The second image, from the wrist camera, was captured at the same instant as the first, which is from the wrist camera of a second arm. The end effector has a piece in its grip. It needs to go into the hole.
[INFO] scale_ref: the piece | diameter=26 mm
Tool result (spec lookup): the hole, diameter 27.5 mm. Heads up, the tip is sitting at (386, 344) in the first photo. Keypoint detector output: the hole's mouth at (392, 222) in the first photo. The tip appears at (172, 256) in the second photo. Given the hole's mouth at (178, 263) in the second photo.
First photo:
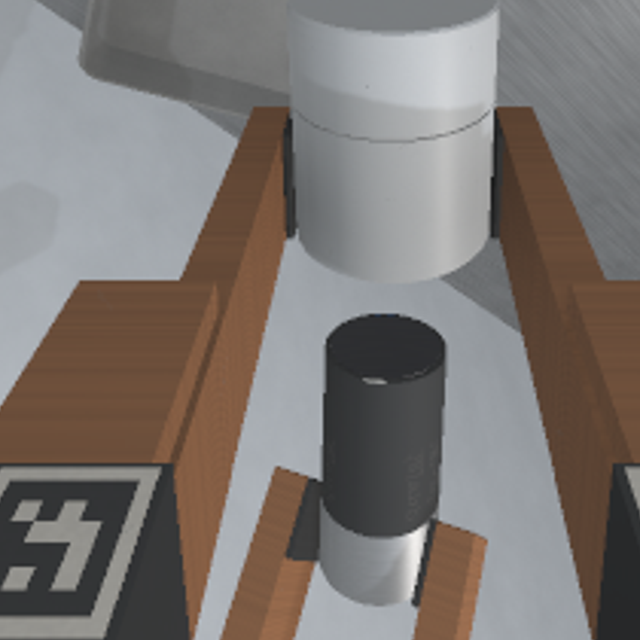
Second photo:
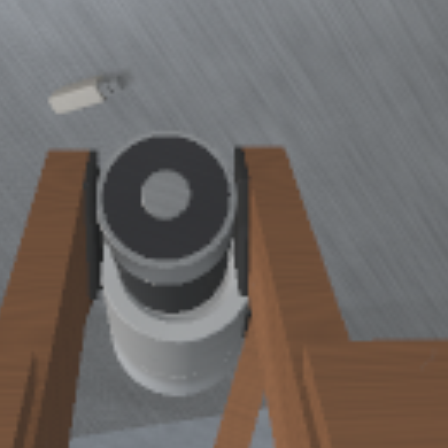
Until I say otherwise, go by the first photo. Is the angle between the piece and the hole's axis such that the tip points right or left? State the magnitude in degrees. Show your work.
Tip at (386, 344)
50 mm back along its center line: (377, 554)
If it were straight, that would be at (386, 519)
The difference has a component of 8.8 px left
At about 4.4 px/mm, that's 8.8 / 4.4 = 2.0 mm
Its back end leans asin(2.0 / 50) = 2° that way, so its tip points right
Answer: 2° right
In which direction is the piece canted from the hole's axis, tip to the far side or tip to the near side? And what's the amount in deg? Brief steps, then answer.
Tip at (386, 344)
50 mm back along its center line: (377, 554)
If it were straight, that would be at (386, 519)
The difference has a component of 38.0 px to the near side
At about 4.25 px/mm, that's 38.0 / 4.25 = 8.9 mm
Its back end leans asin(8.9 / 50) = 10° that way, so its tip points to the far side
Answer: 10° to the far side
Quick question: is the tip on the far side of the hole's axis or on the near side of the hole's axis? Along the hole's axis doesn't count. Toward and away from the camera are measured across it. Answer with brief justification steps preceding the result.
The first photo: tip at (386, 344), hole at (392, 222)
The second photo: tip at (172, 256), hole at (178, 263)
Let g be the gap along the axis, d the offset away from the first photo's camera, and s the offset to the right in the first photo
s ≈ -1.5 mm
In the first photo it looks 25.0 mm out along the axis: 0.83 g - 0.56 d = 25.0
In the second photo it looks 1.6 mm out along the axis: 0.38 g + 0.88 d + 0.3 s = 1.6
Solving: g = 24.5 mm, d = -8.3 mm
Answer: near side
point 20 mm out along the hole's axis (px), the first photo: (392, 300)
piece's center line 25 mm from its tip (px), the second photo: (169, 229)
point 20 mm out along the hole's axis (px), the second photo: (178, 230)
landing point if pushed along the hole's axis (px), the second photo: (172, 294)
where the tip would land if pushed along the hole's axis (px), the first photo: (385, 246)
